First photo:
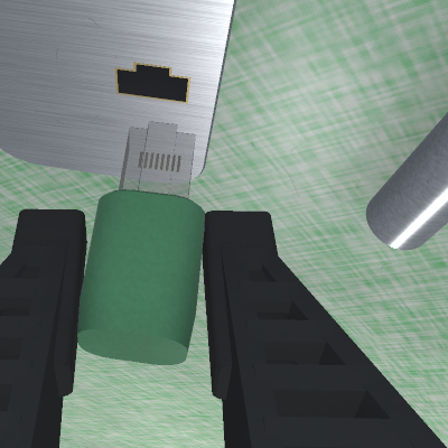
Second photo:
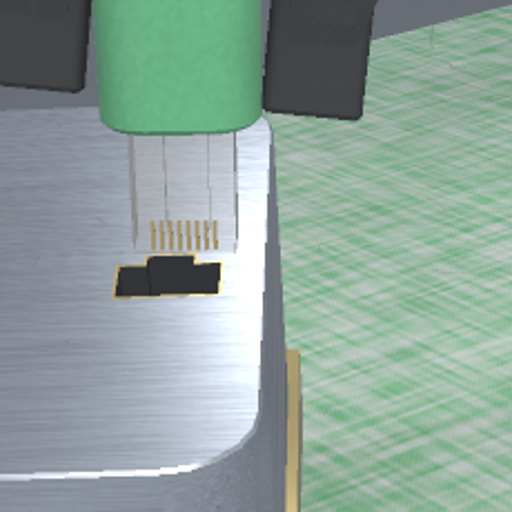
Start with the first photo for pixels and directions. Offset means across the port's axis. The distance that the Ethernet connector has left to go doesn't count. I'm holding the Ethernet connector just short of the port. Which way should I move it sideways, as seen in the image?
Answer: Left.
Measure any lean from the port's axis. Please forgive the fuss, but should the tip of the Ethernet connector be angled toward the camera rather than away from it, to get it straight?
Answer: Yes
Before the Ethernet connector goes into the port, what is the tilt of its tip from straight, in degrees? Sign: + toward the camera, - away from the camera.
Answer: -7°
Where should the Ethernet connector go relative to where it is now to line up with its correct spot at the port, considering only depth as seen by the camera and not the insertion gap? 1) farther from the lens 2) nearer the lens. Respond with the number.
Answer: 2
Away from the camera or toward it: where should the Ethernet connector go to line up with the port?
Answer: Toward it
